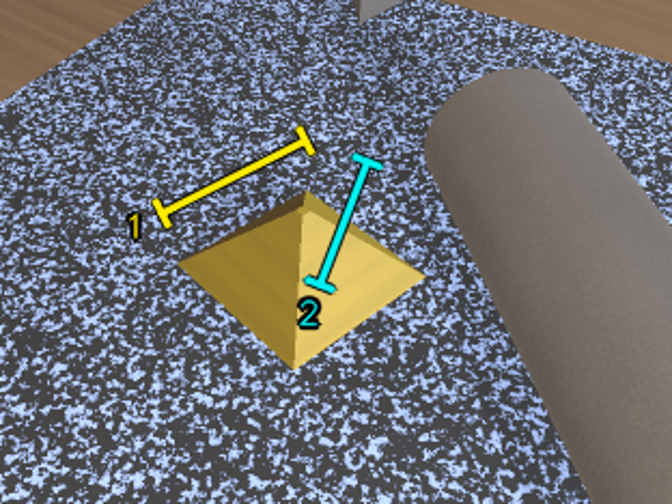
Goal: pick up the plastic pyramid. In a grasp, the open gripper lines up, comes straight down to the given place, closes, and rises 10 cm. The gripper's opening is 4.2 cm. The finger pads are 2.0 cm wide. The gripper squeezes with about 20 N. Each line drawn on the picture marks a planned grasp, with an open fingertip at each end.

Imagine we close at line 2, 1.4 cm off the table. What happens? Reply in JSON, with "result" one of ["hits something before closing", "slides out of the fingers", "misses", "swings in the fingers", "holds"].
{"result": "slides out of the fingers"}
